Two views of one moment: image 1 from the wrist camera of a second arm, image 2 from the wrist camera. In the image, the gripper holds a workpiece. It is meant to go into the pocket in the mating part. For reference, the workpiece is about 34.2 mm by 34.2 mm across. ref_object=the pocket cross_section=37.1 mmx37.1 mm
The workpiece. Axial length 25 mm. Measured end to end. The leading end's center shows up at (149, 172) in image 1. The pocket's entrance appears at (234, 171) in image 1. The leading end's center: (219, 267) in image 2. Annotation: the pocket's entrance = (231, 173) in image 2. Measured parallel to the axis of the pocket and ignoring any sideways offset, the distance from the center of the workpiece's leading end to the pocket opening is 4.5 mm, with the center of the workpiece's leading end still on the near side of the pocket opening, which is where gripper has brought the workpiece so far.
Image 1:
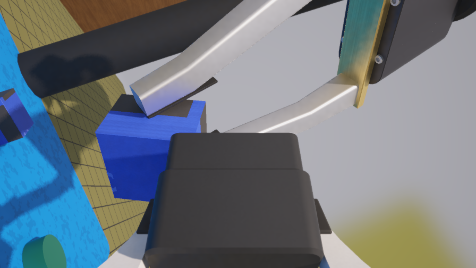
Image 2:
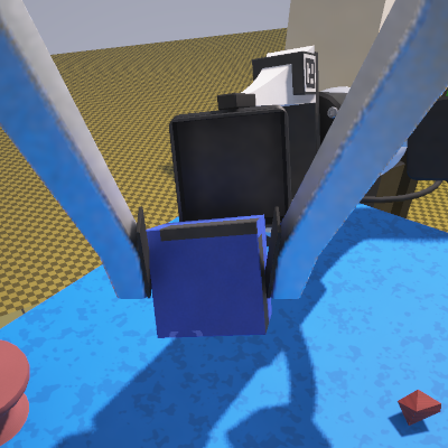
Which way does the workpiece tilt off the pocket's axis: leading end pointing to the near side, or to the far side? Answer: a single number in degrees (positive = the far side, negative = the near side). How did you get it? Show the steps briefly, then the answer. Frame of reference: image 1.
Leading end at (149, 172)
20 mm back along its center line: (164, 138)
If it were straight, that would be at (157, 133)
The difference has a component of 4.0 px to the far side
At about 1.63 px/mm, that's 4.0 / 1.63 = 2.5 mm
Its tail end leans asin(2.5 / 20) = 7° that way, so its leading end points to the near side
Answer: -7

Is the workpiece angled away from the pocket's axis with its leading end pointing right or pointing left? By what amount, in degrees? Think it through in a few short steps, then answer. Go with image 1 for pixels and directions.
Leading end at (149, 172)
20 mm back along its center line: (164, 138)
If it were straight, that would be at (157, 133)
The difference has a component of 6.7 px right
At about 2.46 px/mm, that's 6.7 / 2.46 = 2.7 mm
Its tail end leans asin(2.7 / 20) = 8° that way, so its leading end points left
Answer: Left, 8°

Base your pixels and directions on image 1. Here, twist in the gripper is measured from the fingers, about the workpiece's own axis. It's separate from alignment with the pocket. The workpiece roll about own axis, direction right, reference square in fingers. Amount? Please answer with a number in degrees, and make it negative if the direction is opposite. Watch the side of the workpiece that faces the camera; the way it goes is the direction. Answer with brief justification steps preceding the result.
Across its leading end, its midline runs from (105, 168) to (194, 177)
Square in the fingers, that would run from (106, 171) to (194, 174)
So it's rolled about 6° right
Answer: 6

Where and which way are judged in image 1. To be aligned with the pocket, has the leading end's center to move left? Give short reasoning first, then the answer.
Leading end at (149, 172), pocket at (234, 171)
Gap along the axis ≈ 4.5 mm
Pushed straight in, it lands at (147, 182)
Its miss has a component of 84.9 px left
Scale that way ≈ 2.83 px/mm
Offset = 84.9 / 2.83 = 30.0 mm
Answer: No

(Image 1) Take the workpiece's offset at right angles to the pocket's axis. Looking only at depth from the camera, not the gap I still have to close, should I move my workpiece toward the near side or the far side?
Toward the near side.

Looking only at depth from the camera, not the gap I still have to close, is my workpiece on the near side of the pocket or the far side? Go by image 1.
It's on the far side.
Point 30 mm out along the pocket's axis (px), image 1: (234, 112)
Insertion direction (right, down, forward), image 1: [0.00, 0.74, -0.68]
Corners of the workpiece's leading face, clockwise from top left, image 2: (167, 222), (264, 214), (271, 312), (178, 316)
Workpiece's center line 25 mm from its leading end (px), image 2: (205, 282)
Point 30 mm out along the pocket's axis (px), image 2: (231, 184)
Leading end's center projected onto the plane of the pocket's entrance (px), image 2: (219, 263)
